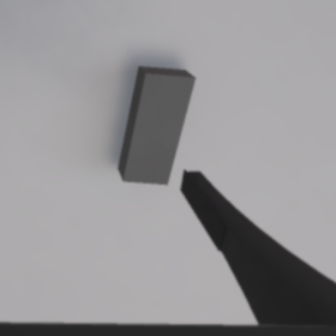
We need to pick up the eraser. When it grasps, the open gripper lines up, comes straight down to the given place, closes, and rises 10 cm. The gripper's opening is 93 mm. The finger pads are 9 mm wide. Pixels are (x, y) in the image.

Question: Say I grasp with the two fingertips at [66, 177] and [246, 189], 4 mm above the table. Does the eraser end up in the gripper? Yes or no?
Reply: No
